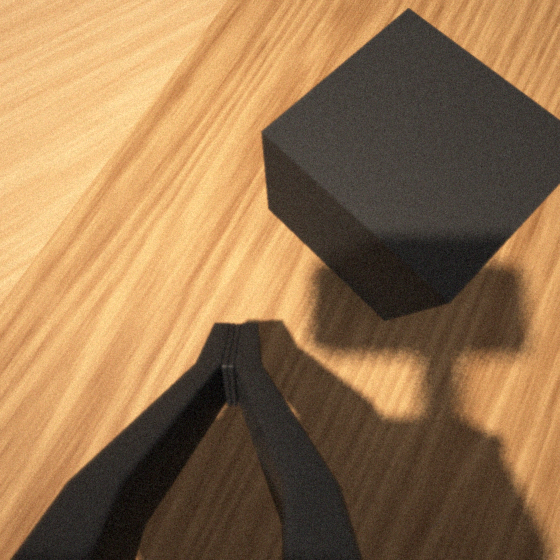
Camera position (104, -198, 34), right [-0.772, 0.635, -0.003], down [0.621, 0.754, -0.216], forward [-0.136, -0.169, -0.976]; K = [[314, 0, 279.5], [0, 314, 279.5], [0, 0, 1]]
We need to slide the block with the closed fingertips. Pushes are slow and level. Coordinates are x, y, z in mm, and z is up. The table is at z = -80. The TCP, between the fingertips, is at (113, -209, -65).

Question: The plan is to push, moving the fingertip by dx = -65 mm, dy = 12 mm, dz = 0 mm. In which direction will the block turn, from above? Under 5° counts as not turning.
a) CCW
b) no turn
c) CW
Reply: a
